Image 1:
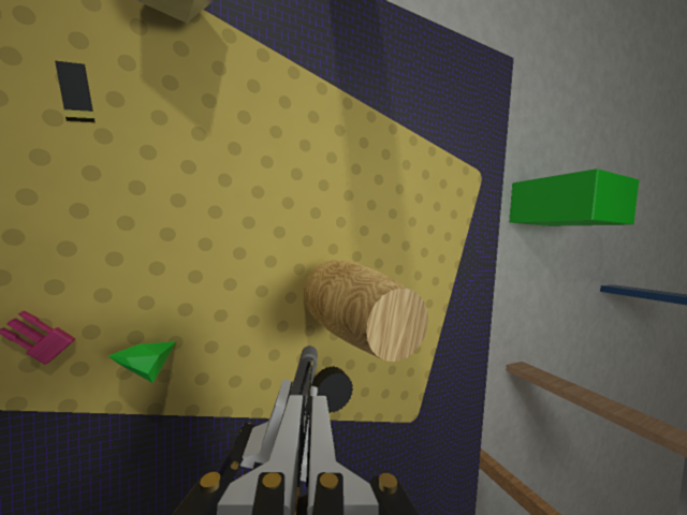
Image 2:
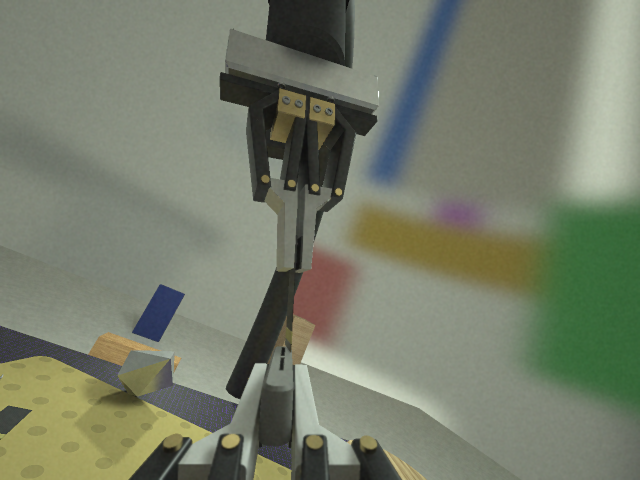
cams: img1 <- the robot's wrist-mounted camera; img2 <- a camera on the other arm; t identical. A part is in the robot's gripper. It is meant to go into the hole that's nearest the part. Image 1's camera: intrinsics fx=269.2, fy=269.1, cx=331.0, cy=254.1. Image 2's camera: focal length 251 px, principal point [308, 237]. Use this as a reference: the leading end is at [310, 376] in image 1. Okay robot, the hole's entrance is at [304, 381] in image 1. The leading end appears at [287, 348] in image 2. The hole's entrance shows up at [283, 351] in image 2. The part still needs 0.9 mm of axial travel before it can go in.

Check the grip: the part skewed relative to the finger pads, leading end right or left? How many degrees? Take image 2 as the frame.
0°

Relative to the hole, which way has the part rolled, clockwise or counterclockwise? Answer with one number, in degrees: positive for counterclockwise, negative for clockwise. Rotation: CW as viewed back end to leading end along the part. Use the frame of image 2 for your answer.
8

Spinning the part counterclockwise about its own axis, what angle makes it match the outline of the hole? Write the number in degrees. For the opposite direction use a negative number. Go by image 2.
-8

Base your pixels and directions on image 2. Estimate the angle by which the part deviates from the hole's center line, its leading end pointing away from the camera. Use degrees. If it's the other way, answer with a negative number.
0

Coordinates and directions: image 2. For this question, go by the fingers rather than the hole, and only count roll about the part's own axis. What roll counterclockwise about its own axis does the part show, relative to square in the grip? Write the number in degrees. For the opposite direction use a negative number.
-5

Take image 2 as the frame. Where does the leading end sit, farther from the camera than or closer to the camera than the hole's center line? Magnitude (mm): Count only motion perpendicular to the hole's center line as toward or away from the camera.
3.9 mm farther

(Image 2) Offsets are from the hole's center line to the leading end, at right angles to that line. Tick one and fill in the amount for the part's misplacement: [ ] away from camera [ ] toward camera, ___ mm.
Away from camera, 3.9 mm
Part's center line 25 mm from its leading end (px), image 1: [308, 399]
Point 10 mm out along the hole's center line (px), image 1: [303, 389]
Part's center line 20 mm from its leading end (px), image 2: [290, 310]
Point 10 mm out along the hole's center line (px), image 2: [284, 331]
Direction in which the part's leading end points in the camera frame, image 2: [-0.04, 0.97, -0.24]
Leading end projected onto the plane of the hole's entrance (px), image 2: [287, 350]
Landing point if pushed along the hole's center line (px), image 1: [310, 375]
